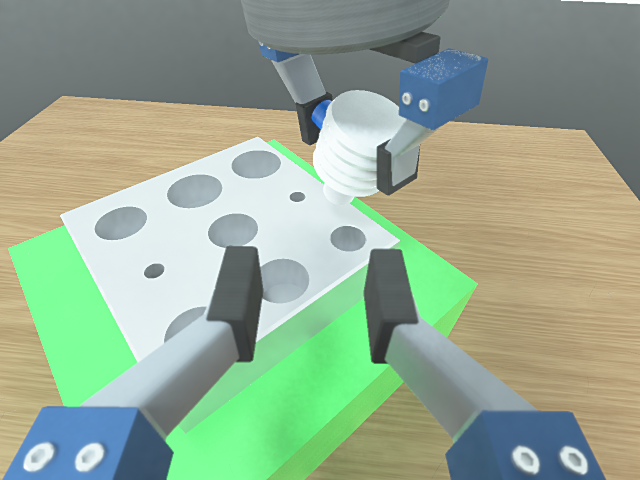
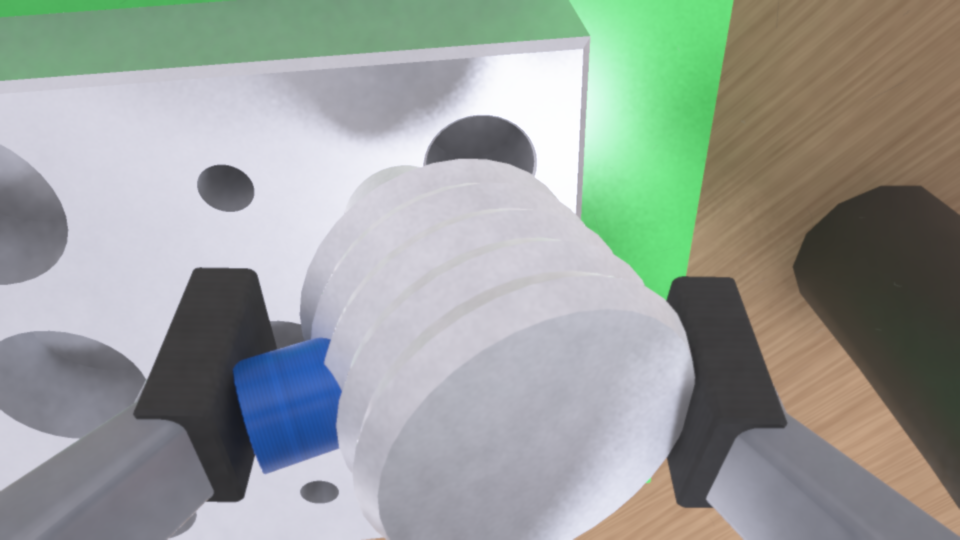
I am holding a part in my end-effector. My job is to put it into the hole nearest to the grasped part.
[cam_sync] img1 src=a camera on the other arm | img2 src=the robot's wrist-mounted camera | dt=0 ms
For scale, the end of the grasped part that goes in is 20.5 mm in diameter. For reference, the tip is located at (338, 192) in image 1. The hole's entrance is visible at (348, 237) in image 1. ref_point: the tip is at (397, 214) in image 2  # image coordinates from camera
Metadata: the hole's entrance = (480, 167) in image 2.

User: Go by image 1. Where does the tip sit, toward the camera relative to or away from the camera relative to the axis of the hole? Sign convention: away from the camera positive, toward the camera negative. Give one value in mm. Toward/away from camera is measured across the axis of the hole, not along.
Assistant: 15.8

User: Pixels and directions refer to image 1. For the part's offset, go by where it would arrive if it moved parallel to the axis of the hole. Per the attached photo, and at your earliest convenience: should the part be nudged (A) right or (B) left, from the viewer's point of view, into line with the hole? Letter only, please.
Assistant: A

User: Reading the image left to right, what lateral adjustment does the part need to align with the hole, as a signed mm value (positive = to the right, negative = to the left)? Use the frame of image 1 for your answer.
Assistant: +8.6 mm

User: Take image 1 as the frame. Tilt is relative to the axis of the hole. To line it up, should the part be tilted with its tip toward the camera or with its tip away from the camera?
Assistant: Tilt it 11.0° with its tip toward the camera.

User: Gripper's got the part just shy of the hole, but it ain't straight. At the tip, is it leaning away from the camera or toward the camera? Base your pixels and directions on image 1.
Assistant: Away

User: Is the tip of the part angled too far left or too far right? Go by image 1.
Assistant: Too far left

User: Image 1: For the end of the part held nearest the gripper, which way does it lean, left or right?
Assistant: right

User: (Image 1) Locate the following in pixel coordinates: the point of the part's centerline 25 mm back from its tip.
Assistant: (350, 166)

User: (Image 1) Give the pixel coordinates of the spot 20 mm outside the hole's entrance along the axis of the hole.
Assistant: (350, 214)

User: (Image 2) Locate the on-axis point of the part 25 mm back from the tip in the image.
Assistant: (445, 290)

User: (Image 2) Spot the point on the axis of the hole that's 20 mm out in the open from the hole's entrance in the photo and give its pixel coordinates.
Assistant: (489, 219)

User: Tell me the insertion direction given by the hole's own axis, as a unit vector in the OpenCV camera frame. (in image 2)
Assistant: [-0.09, -0.61, 0.79]

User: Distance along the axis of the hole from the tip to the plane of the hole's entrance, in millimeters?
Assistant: 23.8 mm

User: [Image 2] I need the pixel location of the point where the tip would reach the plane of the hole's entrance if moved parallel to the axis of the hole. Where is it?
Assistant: (397, 151)

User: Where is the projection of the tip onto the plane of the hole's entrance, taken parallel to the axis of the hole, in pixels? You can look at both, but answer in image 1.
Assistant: (336, 220)

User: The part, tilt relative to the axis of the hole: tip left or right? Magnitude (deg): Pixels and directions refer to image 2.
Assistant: 17.6° left

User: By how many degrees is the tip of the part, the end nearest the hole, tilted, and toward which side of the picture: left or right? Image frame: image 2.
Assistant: 17.6° to the left
